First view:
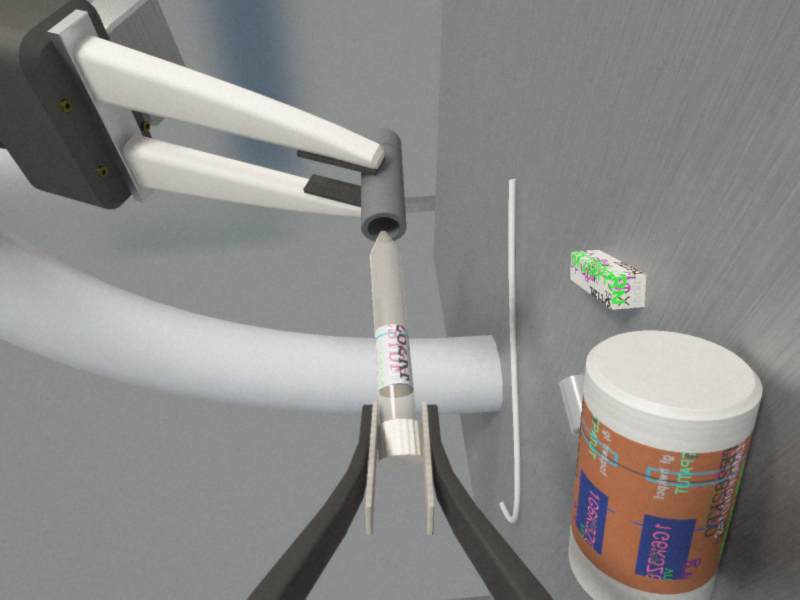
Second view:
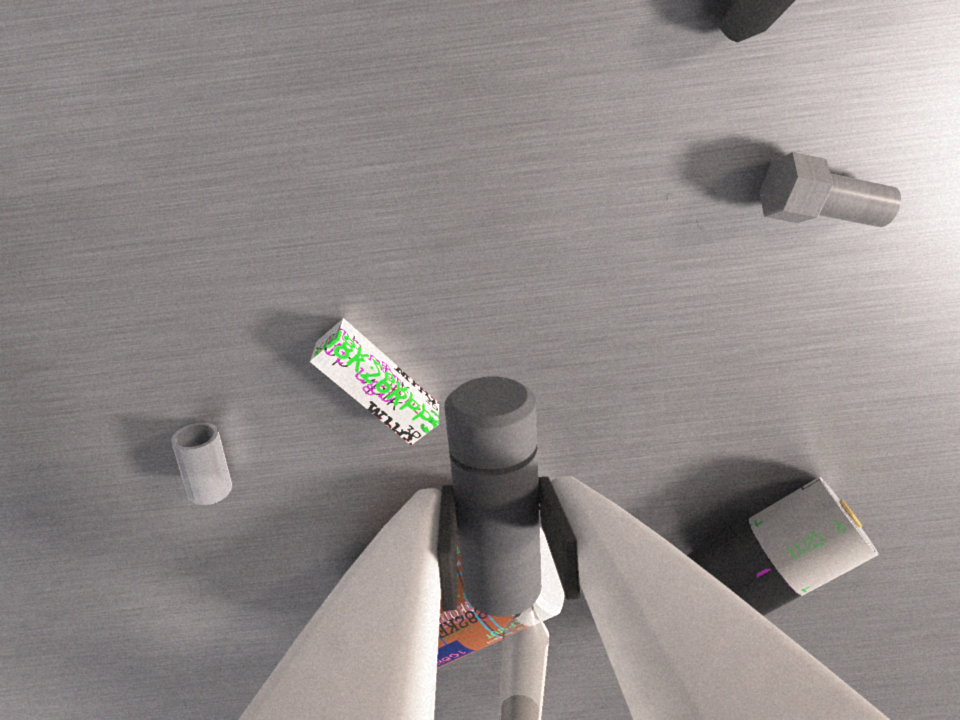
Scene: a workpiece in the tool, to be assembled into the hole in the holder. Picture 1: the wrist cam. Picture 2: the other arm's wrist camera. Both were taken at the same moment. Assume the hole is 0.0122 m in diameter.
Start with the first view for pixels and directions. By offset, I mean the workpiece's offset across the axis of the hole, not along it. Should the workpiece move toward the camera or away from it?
away

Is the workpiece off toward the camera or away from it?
toward

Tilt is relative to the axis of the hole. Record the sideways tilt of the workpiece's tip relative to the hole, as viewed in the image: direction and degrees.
Left, 2°

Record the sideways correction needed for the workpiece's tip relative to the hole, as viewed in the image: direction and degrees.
Right, 2°

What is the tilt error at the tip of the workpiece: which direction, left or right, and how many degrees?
Left, 2°

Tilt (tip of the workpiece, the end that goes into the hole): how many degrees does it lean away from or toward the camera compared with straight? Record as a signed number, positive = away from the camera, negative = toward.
-4°

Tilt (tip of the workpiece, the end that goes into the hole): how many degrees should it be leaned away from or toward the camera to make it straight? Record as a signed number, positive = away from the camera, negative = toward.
4°
